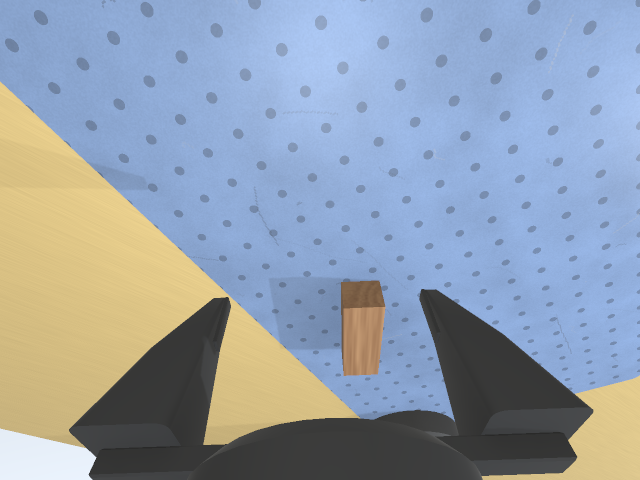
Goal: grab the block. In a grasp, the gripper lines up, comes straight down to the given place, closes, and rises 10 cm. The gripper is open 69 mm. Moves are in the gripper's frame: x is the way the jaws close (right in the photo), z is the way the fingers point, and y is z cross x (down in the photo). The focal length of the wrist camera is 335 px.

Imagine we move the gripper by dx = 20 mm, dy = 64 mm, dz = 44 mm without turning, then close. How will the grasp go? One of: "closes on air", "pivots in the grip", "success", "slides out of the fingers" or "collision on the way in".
success

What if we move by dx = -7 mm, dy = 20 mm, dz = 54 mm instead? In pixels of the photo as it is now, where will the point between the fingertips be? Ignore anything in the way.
[309, 249]
